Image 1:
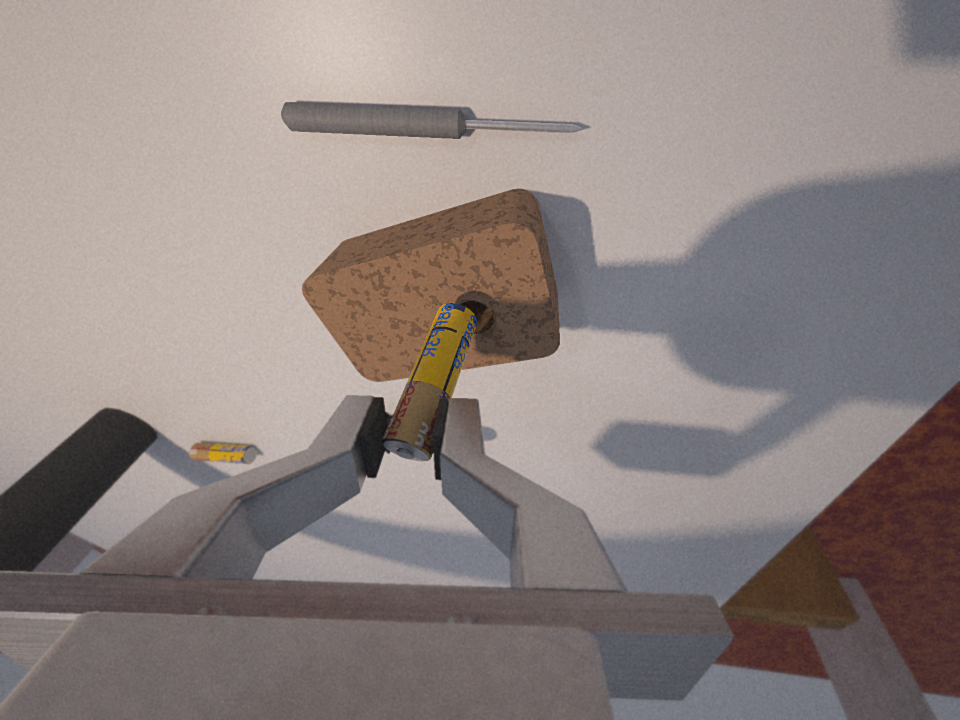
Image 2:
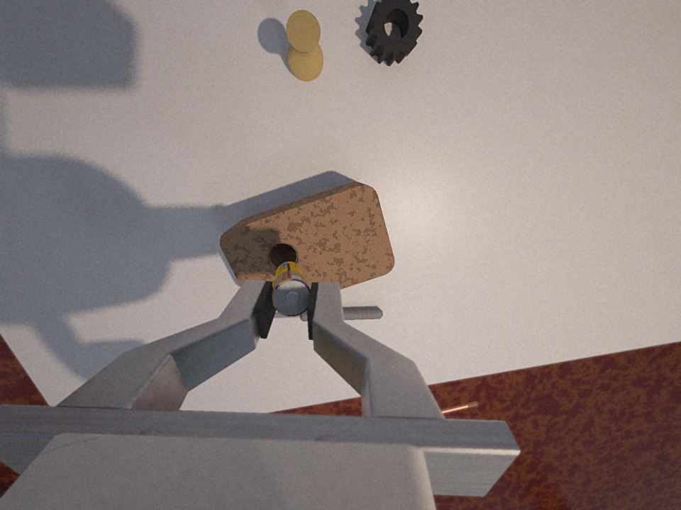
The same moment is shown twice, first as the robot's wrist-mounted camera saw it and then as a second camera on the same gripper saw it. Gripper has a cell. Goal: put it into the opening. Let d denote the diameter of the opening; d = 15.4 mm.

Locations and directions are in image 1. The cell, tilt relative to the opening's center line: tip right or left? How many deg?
right, 3.7 degrees
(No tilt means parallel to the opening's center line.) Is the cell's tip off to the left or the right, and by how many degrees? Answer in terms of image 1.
The right, 3.7°
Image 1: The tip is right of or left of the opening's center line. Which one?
left
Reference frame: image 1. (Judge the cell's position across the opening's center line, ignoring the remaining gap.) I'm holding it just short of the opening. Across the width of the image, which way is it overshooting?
To the left.
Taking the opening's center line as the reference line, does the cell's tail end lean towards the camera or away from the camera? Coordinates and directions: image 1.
away
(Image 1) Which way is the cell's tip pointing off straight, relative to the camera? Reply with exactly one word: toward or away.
toward
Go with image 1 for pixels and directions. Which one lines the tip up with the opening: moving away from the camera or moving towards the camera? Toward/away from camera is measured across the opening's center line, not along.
away
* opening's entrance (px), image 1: (472, 320)
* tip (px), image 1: (457, 317)
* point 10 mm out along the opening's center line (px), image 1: (468, 336)
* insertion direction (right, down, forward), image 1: [0.14, -0.67, 0.73]
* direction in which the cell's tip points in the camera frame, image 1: [0.25, -0.80, 0.55]
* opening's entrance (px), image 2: (282, 256)
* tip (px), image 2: (289, 274)
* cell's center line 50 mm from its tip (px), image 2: (292, 298)
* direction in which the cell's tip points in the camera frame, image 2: [-0.21, -0.10, 0.97]
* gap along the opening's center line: 8.5 mm
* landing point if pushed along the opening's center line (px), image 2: (290, 268)
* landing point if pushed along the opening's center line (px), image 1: (461, 303)
